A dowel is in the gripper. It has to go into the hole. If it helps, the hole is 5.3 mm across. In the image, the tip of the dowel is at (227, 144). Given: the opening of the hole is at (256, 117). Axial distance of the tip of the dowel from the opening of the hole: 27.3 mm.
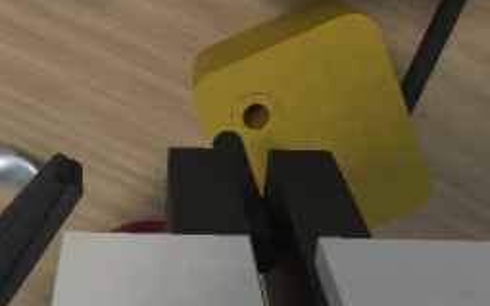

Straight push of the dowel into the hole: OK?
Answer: Not yet. Tilt the dowel's rear end 4 degrees to the near side, pivoting on its leading end. Shift the dowel 6.1 mm right and 4.7 mm to the far side. Then guide it straight in.
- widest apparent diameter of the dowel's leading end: 31 px
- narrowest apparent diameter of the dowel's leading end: 28 px
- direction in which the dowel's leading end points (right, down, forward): [0.00, -0.43, 0.90]
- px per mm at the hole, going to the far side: 4.9
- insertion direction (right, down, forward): [0.05, -0.37, 0.93]
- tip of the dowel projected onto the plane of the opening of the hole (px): (220, 103)
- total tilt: 5 degrees
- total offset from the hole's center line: 7.7 mm
